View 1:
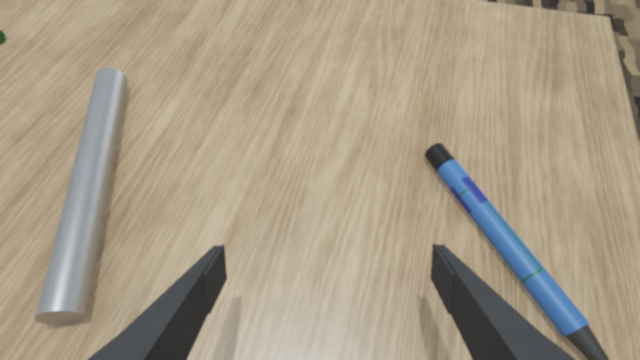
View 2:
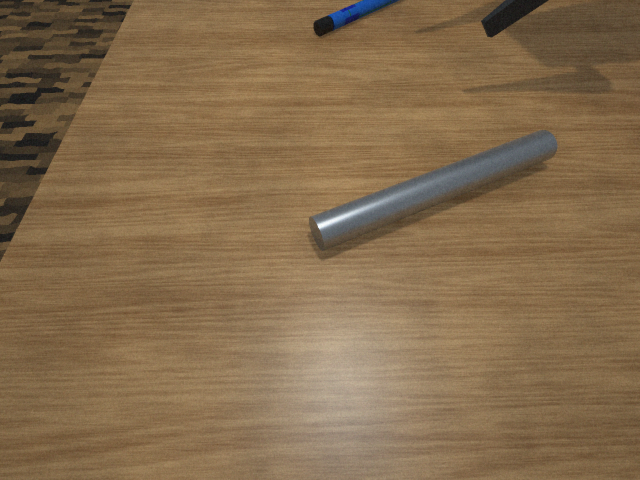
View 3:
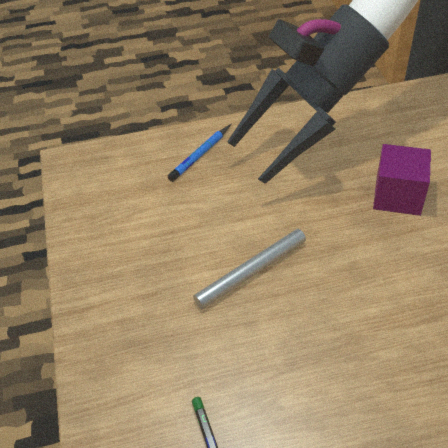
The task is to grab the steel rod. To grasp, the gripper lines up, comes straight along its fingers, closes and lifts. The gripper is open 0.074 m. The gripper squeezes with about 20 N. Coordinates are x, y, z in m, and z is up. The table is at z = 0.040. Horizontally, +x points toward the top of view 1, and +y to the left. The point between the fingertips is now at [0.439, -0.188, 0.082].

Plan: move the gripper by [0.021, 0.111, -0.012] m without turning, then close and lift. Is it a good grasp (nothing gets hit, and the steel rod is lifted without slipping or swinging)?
No
